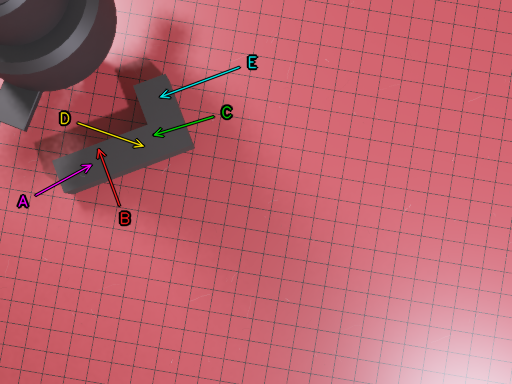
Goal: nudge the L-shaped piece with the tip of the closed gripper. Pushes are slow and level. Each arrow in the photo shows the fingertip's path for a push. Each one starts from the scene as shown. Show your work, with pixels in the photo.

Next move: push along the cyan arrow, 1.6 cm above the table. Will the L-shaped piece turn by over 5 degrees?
Center of mass: (133, 142)
Path: (239, 67) to (160, 96)
Looking along the push, its line passes 2.1 cm right of the center of mass.
Pushing on the right turns it counterclockwise.
Answer: Yes.

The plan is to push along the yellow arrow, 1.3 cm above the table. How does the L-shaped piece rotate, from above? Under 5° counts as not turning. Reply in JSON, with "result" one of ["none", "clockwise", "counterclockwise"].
Center of mass: (133, 142)
Path: (77, 123) to (142, 145)
The line of the push goes through the center of mass.
The fingertip meets that side 50° from head-on, so it slides along it, and the force ends up right of the center of mass.
That turns it counterclockwise.
Answer: {"result": "counterclockwise"}
